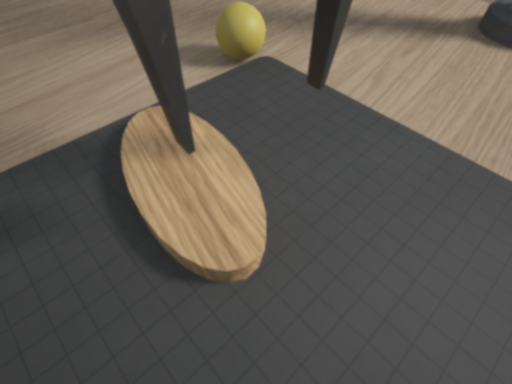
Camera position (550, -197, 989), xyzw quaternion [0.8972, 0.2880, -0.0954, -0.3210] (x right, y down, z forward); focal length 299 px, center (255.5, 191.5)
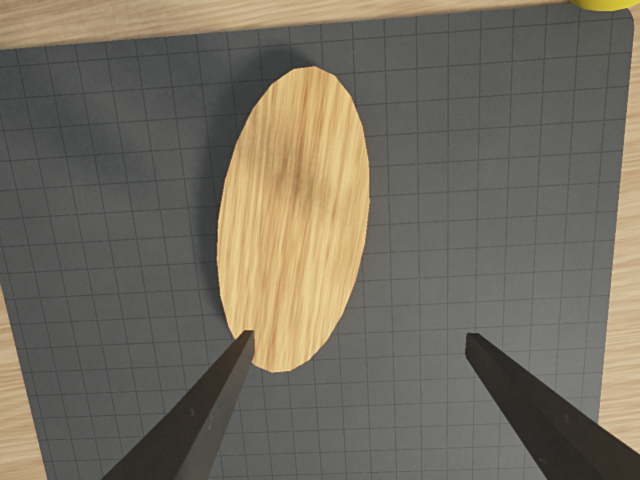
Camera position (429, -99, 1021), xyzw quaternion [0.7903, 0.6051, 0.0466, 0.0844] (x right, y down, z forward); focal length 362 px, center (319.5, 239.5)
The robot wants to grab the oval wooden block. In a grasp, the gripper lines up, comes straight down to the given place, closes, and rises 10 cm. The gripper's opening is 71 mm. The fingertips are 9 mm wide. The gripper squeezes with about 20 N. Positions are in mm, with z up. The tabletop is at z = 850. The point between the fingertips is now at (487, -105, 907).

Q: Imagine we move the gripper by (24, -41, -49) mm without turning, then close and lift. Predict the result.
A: It slips out as the fingers close.
